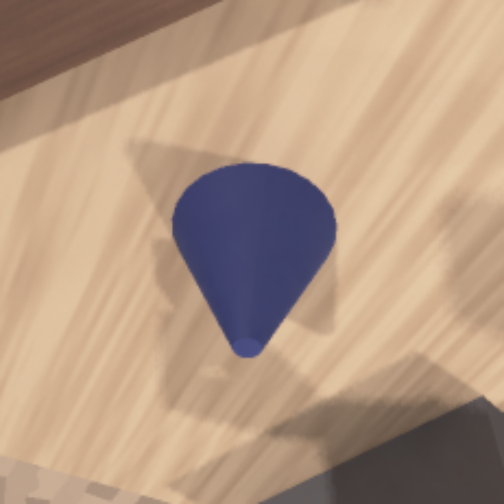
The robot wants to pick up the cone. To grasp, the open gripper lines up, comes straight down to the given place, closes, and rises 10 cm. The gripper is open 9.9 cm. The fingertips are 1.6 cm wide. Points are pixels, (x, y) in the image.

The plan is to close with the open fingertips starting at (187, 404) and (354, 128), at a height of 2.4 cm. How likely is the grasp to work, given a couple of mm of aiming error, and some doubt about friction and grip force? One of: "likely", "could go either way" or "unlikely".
likely
